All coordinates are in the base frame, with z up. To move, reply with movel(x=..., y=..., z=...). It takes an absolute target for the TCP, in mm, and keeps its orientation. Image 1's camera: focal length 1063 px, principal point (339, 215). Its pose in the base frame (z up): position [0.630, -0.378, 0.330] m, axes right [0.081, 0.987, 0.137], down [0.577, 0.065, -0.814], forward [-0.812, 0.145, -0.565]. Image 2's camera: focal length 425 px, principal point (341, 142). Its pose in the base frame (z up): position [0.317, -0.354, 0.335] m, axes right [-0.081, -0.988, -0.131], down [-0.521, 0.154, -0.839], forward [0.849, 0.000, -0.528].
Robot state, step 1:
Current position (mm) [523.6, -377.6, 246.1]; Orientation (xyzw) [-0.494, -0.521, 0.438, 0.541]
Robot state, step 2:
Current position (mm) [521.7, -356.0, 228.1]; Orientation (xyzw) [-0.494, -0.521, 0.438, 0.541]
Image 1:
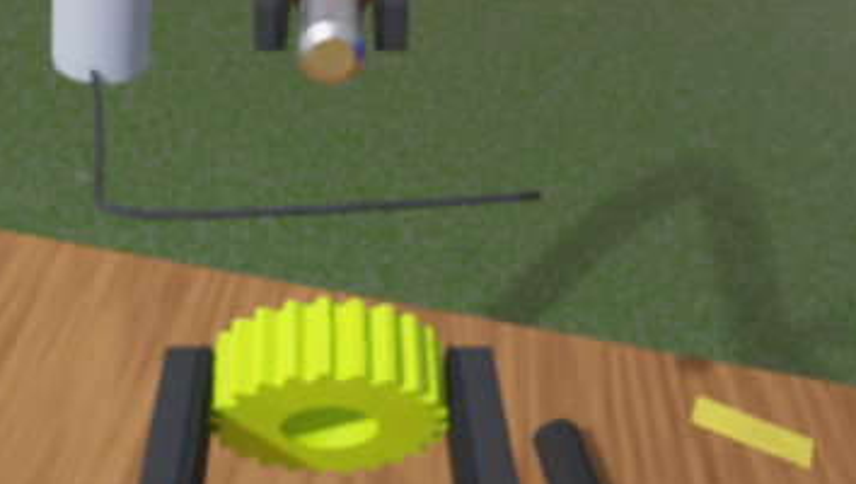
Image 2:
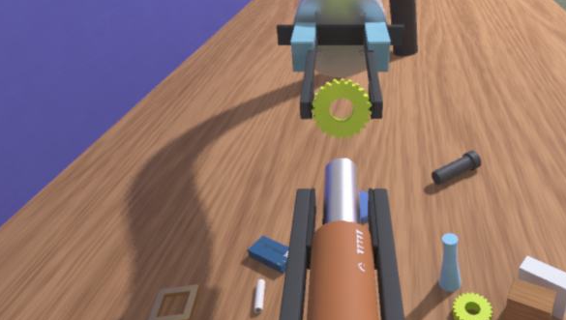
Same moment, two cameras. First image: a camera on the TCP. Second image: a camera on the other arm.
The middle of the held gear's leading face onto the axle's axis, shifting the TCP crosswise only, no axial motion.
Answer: movel(x=521.2, y=-357.1, z=242.0)

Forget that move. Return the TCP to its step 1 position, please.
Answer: movel(x=523.6, y=-377.6, z=246.1)

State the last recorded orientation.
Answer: [-0.494, -0.521, 0.438, 0.541]

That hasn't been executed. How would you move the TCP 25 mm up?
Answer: movel(x=521.7, y=-356.0, z=253.1)
